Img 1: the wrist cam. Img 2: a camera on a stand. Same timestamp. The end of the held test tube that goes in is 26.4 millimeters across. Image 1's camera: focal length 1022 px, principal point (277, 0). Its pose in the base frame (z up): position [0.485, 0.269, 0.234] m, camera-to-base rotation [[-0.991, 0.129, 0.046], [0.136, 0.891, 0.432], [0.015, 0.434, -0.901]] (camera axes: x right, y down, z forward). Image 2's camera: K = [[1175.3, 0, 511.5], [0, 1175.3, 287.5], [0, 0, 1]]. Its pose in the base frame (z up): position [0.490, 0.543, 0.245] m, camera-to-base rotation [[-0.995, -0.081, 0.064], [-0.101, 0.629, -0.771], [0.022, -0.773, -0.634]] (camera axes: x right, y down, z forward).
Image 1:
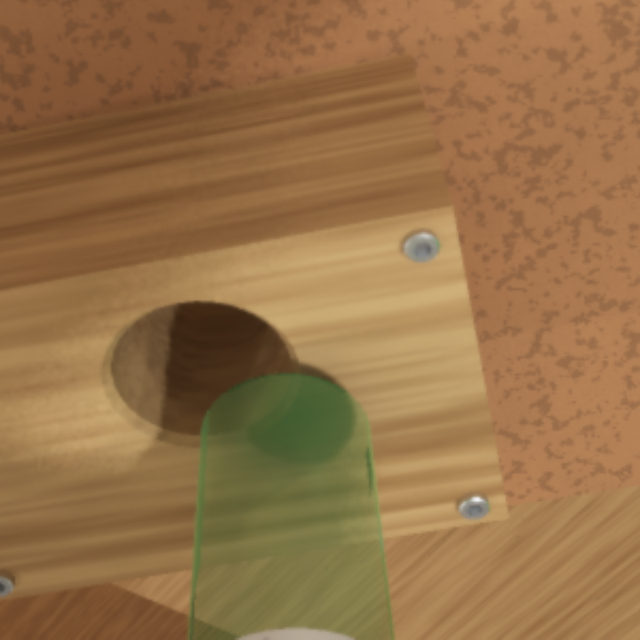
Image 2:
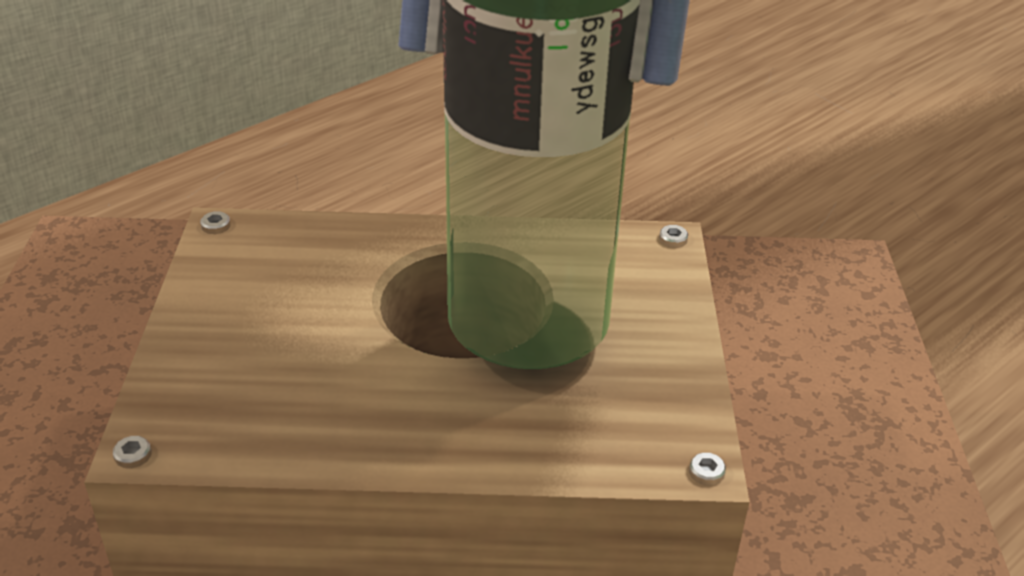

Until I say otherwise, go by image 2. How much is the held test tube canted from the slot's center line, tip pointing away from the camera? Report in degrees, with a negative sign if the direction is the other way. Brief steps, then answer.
Tip at (528, 318)
50 mm back along its center line: (540, 39)
If it were straight, that would be at (540, 39)
The difference has a component of 0.0 px closer to the camera
At about 3.46 px/mm, that's 0.0 / 3.46 = 0.0 mm
Its back end leans asin(0.0 / 50) = 0° that way
=> 0
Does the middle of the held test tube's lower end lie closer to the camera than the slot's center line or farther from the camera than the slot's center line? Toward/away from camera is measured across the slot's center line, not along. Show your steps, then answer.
Image 2: tip at (528, 318), slot at (463, 296)
Image 1: tip at (285, 431), slot at (201, 377)
Let g be the gap along the axis, d the offset away from image 2's camera, and s the offset to the right in image 2
s ≈ 11.1 mm
In image 2 it looks -3.5 mm out along the axis: 0.77 g + 0.64 d - 0.02 s = -3.5
In image 1 it looks 7.2 mm out along the axis: 0.72 g - 0.66 d - 0.22 s = 7.2
Solving: g = 4.1 mm, d = -10.1 mm
=> closer
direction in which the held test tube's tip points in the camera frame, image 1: [-0.02, -0.43, 0.90]
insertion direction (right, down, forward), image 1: [-0.02, -0.43, 0.90]
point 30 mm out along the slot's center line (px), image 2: (462, 148)
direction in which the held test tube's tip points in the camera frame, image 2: [-0.02, 0.77, 0.63]
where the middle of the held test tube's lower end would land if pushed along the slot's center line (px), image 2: (528, 337)
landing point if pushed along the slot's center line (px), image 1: (284, 409)
